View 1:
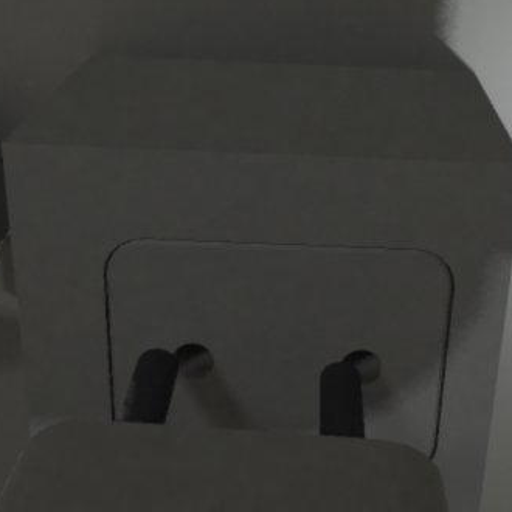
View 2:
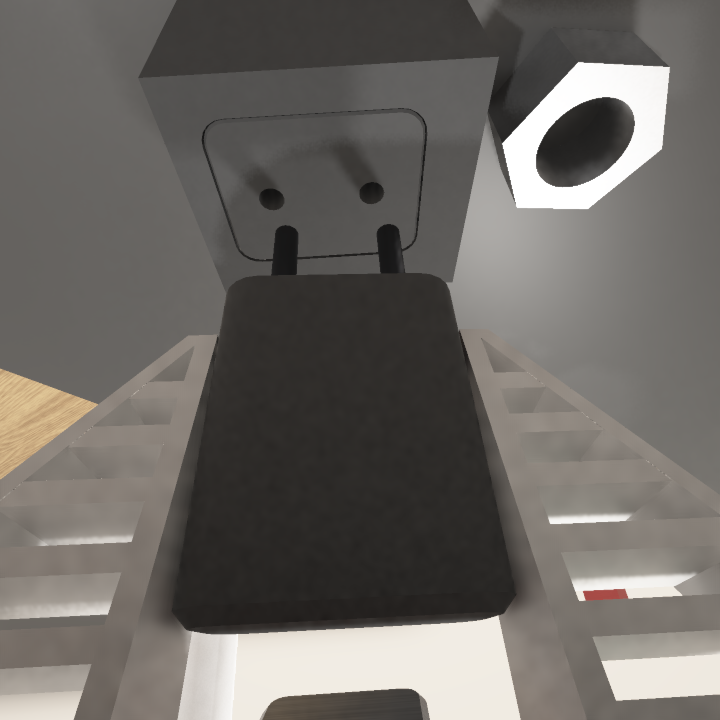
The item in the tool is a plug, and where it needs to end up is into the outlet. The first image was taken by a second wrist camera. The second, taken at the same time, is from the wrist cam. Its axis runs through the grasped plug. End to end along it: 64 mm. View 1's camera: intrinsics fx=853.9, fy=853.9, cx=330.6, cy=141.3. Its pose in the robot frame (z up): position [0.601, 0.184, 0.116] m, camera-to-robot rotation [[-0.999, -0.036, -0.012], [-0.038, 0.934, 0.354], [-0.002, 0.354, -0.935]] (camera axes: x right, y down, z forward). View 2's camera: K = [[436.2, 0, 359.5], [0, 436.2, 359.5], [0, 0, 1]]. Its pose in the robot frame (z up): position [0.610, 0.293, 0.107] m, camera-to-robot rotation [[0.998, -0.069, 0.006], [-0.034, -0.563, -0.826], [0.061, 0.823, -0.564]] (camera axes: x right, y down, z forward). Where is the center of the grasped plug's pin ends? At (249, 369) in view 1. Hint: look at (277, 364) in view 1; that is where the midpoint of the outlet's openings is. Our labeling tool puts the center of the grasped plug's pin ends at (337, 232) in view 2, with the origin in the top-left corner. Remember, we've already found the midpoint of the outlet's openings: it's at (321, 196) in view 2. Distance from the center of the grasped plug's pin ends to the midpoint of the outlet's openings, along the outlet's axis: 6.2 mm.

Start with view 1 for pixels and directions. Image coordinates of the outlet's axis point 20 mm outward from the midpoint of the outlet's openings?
(263, 495)

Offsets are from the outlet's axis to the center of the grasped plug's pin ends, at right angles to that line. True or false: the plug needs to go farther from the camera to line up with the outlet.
True

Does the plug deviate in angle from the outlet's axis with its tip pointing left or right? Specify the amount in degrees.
left, 0.9 deg

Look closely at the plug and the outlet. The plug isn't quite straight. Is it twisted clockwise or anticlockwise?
clockwise

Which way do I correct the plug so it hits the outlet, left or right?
right

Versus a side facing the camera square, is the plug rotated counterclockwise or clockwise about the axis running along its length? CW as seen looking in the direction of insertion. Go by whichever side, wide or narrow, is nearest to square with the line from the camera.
counterclockwise

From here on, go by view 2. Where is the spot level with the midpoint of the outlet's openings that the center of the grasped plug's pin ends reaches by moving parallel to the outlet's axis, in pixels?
(336, 211)

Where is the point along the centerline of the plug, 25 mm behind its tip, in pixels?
(340, 337)

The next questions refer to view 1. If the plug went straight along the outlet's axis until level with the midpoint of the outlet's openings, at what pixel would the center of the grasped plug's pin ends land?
(254, 336)

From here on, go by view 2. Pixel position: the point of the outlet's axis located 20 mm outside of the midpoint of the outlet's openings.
(323, 271)

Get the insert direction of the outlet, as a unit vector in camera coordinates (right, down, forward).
[-0.06, -0.82, 0.56]

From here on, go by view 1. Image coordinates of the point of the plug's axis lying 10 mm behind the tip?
(241, 434)

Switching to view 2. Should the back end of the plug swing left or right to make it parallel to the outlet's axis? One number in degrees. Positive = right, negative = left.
0.9
